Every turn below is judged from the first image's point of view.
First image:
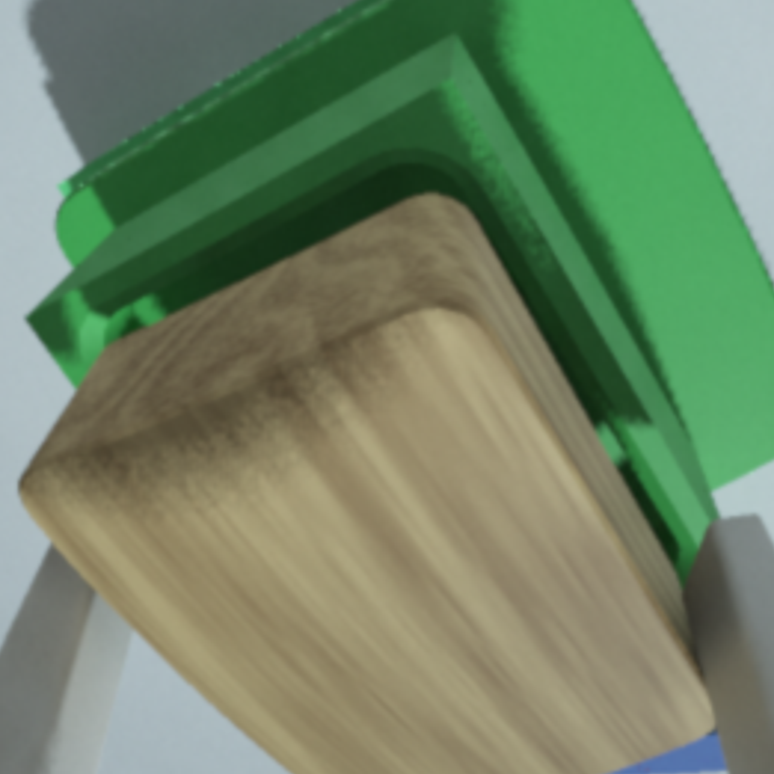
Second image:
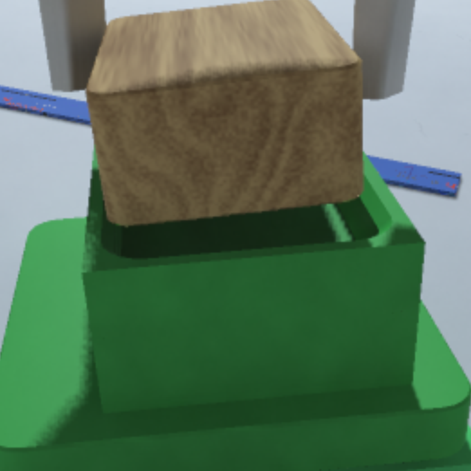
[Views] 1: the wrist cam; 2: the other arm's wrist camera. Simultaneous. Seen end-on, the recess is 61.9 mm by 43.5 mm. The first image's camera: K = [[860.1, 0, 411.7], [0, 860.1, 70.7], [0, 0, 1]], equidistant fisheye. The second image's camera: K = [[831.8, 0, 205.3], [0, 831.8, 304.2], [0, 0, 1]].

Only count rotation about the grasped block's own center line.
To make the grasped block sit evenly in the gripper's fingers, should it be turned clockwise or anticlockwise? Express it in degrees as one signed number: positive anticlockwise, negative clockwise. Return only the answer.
-29
